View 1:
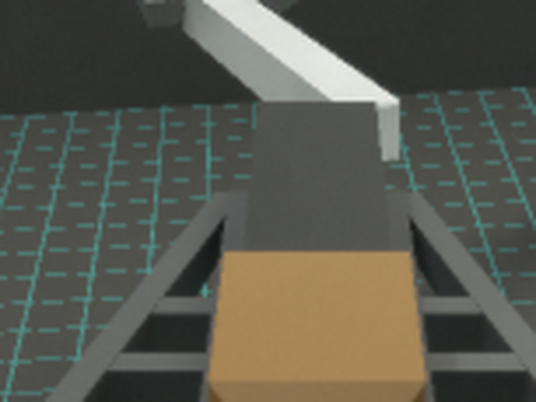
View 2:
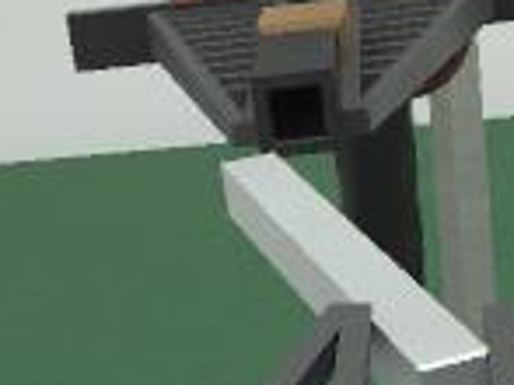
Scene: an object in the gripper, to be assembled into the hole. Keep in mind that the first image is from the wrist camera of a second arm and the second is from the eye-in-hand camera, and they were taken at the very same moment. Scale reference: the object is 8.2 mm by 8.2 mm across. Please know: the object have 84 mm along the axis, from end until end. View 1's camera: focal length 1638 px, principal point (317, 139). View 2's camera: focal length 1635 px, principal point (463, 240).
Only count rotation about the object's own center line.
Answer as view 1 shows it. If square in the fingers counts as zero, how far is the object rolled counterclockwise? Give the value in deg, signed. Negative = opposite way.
-7
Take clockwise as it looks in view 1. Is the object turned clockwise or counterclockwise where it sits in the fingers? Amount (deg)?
7° clockwise
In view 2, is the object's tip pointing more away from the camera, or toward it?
Away
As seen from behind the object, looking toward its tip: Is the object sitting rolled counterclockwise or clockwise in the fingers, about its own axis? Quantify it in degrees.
7° counterclockwise
